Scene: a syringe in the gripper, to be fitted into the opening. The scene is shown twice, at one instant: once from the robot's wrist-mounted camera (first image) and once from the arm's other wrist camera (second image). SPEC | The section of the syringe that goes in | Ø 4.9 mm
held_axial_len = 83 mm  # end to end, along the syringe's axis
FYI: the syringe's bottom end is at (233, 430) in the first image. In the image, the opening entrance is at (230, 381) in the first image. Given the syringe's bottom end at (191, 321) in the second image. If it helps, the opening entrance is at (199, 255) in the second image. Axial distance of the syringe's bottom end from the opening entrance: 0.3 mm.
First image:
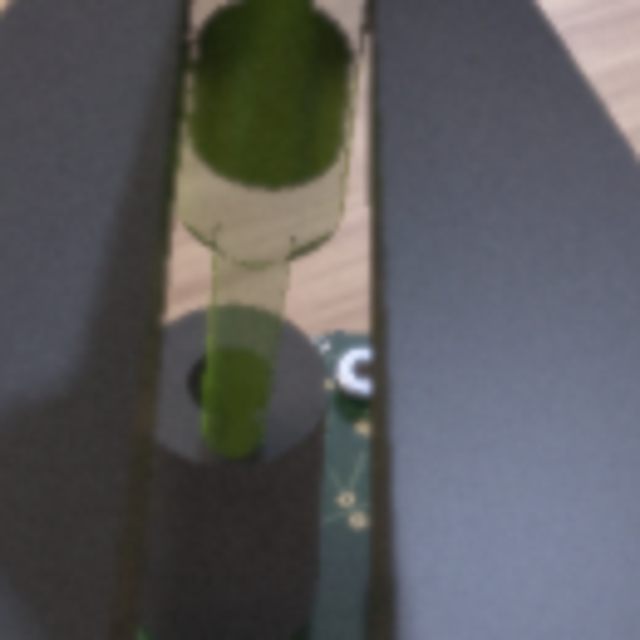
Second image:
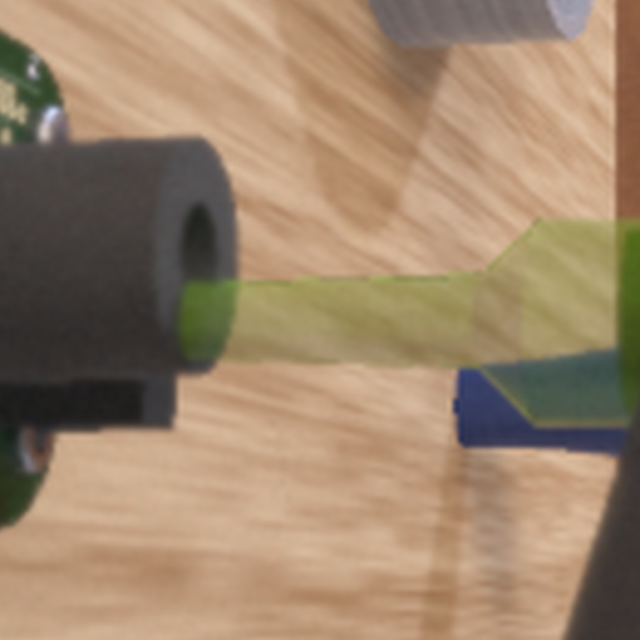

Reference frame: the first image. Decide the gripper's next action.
Swing the syringe's rear end 3° left, pivoting on its tip. Shift the syringe 4 mm farther from the camera. Then push it straight in.
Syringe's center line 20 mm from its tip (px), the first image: (261, 166)
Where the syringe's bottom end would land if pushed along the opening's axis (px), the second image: (186, 321)
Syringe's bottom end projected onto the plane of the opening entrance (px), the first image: (233, 433)
